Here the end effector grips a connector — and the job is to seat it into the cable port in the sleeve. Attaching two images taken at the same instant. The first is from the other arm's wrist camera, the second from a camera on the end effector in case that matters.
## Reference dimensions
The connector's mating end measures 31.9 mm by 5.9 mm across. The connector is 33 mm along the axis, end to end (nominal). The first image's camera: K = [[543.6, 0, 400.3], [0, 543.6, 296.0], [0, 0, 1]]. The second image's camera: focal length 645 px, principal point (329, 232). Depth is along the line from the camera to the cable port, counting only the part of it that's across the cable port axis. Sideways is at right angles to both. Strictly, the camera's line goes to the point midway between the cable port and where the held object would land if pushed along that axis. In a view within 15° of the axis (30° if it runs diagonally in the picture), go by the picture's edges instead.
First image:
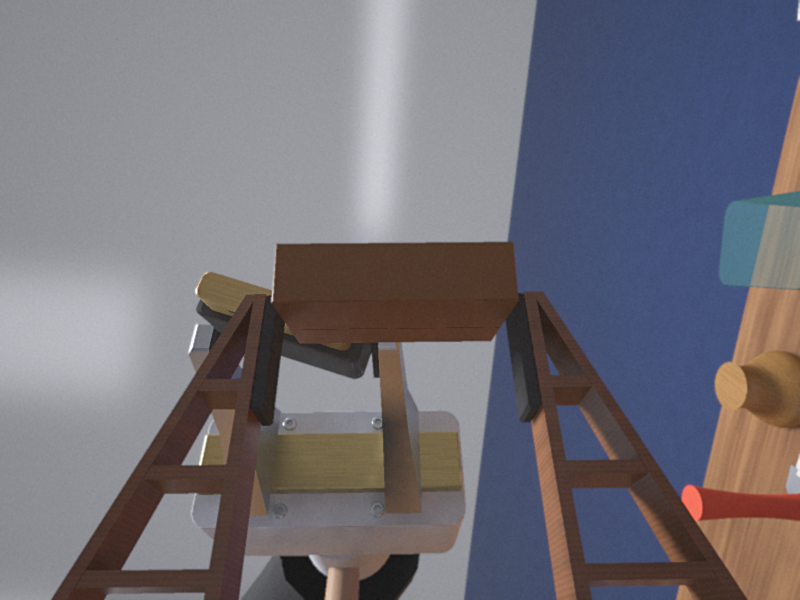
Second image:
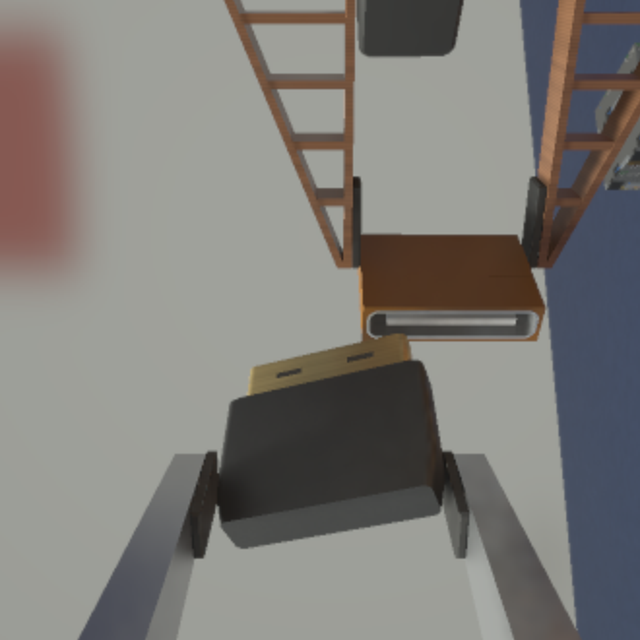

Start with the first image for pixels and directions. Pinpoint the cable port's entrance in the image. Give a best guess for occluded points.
(395, 318)
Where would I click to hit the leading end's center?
(272, 305)
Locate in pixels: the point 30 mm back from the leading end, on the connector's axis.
(299, 342)
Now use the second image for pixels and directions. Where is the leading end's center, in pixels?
(329, 359)
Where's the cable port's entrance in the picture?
(452, 324)
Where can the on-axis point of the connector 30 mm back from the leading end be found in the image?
(329, 502)
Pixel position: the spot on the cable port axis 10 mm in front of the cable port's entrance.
(460, 363)
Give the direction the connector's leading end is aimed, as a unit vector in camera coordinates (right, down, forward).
[0.00, -0.59, 0.81]
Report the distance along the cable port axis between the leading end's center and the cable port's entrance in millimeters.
5.0 mm
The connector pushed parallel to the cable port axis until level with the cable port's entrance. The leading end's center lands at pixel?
(329, 340)
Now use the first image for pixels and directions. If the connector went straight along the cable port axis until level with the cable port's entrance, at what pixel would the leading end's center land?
(267, 297)
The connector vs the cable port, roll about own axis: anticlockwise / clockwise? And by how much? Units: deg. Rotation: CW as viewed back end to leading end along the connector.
anticlockwise, 18.3 degrees
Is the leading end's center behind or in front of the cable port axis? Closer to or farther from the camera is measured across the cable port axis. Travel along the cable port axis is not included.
behind
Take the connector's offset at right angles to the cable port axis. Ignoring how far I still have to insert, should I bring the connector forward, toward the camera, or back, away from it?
I should bring it forward.
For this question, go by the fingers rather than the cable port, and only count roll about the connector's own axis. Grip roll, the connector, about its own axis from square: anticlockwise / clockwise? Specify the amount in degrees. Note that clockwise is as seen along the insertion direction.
anticlockwise, 18.3 degrees
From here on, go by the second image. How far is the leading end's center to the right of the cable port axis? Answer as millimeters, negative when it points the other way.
-24.5
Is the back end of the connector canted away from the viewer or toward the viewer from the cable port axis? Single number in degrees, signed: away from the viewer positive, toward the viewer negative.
-0.1
